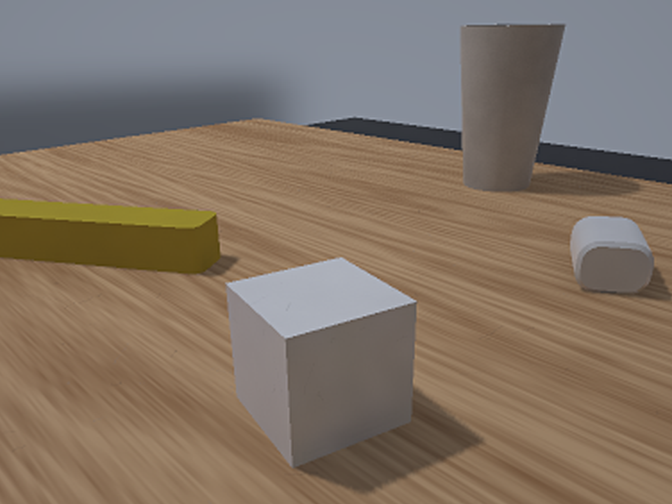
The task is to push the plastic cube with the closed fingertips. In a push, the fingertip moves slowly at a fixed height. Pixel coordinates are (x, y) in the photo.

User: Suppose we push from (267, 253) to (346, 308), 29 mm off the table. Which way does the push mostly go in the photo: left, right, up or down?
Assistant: right

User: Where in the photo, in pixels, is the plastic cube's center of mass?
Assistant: (319, 353)

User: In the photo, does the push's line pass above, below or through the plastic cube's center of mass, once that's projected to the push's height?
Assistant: Above it

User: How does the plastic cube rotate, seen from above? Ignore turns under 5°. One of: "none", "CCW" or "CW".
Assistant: CW
